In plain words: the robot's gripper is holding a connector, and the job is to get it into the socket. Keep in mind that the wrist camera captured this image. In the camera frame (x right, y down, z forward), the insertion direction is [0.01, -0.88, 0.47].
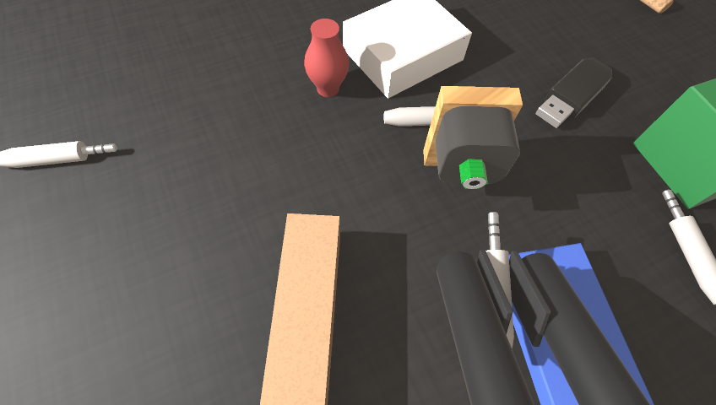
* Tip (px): (492, 212)
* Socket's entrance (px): (474, 183)
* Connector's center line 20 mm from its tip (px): (496, 269)
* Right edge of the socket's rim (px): (479, 182)
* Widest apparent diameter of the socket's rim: 11 px
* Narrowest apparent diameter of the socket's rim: 5 px

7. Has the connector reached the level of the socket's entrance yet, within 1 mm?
No
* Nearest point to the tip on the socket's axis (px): (478, 211)
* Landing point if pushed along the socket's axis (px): (488, 183)

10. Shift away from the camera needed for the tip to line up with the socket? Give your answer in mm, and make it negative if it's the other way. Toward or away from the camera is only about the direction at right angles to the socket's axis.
-2.0

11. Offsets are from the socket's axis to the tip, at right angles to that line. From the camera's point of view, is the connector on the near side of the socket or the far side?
The far side.

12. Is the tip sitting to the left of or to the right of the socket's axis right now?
Right

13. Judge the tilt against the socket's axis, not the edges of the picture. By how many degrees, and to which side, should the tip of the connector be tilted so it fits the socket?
5.1° to the left

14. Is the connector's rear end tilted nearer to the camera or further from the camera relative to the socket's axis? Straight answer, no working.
Further

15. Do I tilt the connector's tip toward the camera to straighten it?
No.
